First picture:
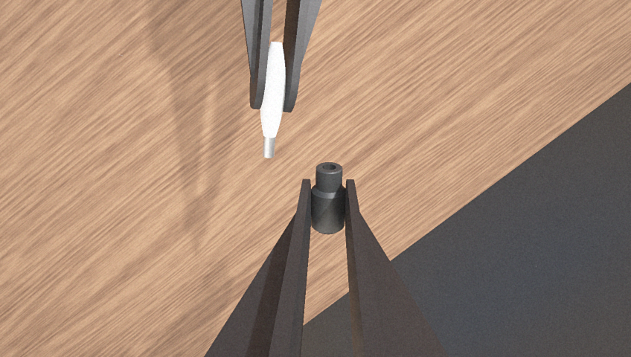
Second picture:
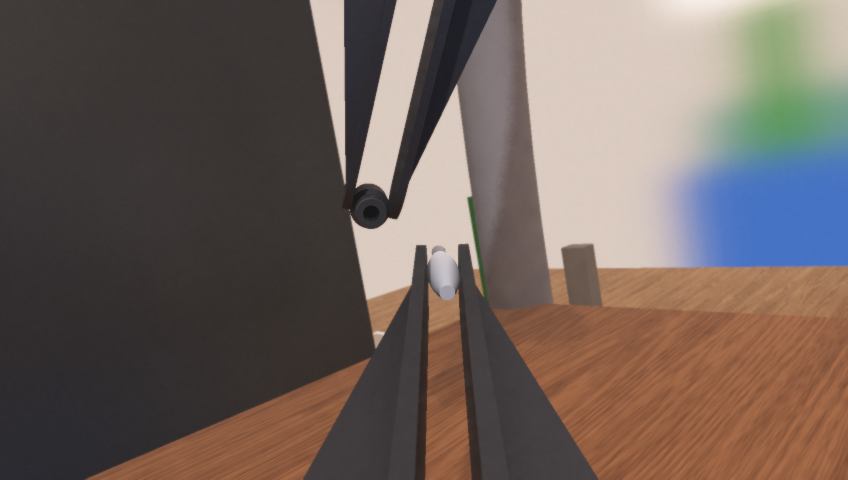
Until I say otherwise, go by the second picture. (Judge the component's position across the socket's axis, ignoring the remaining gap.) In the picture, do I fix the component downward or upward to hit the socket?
Fix it upward in the picture.
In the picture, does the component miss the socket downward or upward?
It misses downward in the picture.
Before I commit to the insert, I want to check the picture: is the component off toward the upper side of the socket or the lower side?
It's off toward the lower side in the picture.
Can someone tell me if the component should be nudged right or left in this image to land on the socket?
It should be nudged left.
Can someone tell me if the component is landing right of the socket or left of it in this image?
It's landing right of it.
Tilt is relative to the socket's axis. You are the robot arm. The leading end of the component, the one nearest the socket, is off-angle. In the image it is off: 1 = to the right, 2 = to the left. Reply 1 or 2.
1
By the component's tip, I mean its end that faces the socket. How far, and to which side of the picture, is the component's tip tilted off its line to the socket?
6° to the right
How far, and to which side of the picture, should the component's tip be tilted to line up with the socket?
6° to the left
